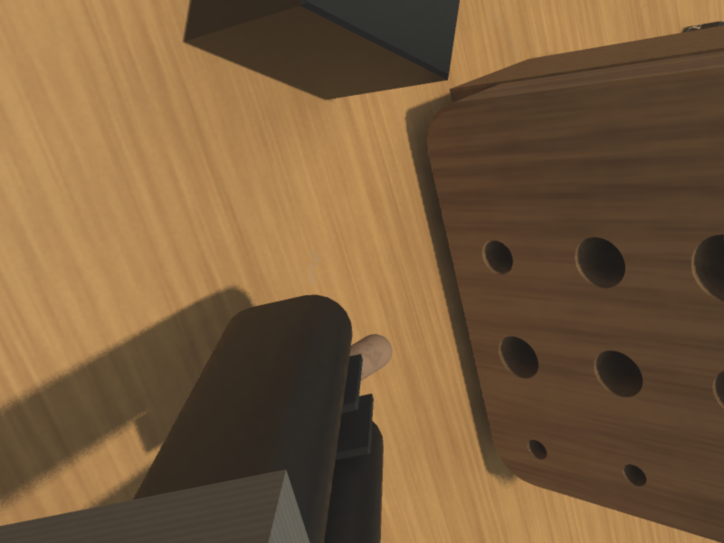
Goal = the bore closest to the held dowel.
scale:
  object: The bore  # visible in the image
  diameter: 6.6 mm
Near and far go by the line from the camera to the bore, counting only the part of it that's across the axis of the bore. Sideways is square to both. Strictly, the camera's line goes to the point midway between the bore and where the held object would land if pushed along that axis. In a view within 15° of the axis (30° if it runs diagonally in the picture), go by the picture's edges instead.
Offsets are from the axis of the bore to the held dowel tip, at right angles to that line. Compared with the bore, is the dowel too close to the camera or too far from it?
Too close
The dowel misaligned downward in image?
Yes
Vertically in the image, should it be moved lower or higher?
Higher
